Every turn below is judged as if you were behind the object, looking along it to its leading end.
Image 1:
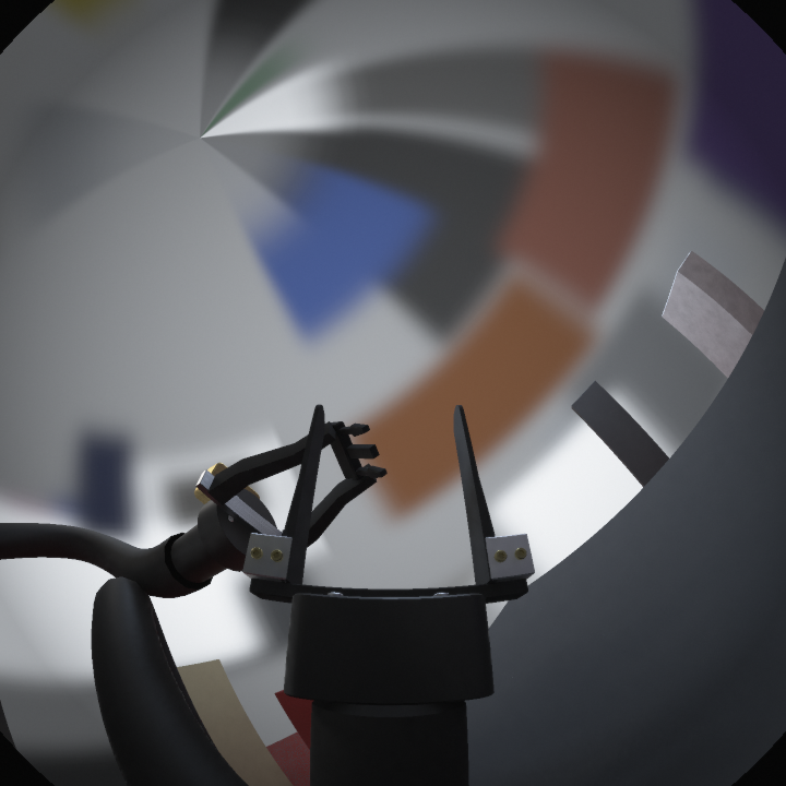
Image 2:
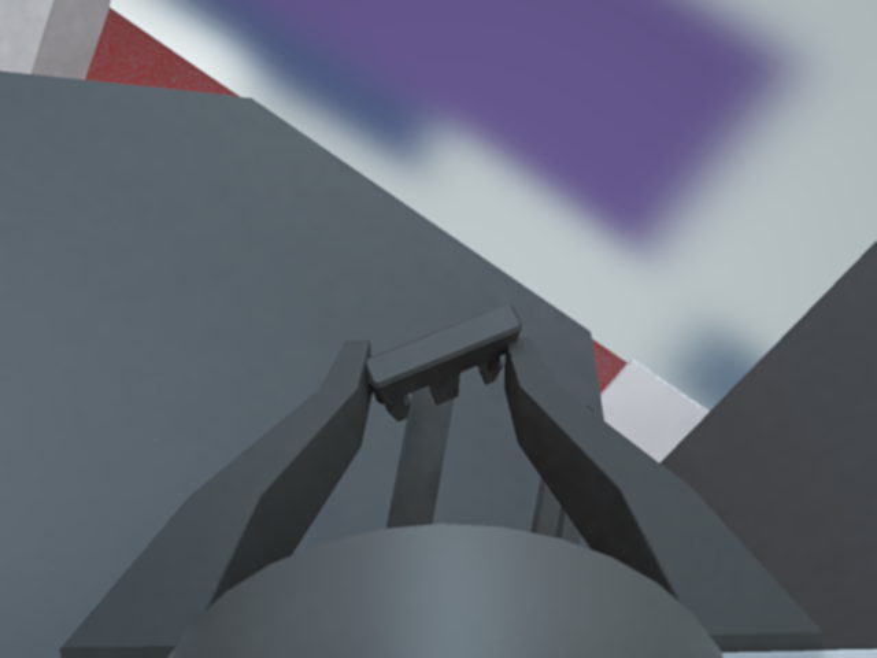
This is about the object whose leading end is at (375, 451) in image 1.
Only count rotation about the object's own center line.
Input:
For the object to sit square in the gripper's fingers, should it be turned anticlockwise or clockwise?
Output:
clockwise
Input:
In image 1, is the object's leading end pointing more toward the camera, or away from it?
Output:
toward
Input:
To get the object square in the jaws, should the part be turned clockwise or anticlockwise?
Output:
clockwise
